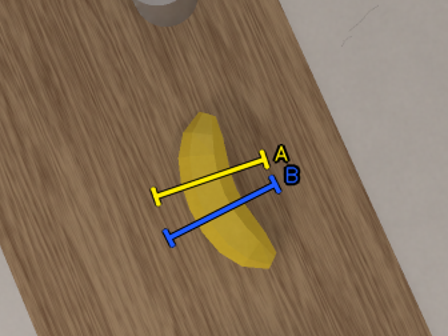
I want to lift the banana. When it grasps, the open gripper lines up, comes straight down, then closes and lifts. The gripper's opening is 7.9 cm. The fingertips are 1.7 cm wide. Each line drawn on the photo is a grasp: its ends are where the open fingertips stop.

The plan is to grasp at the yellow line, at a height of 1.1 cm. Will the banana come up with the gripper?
Yes
